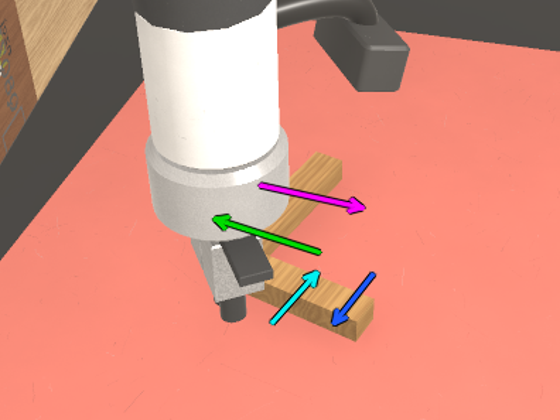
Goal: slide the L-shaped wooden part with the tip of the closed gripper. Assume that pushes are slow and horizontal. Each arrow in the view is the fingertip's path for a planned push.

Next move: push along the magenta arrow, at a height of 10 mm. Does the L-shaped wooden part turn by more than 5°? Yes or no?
Yes
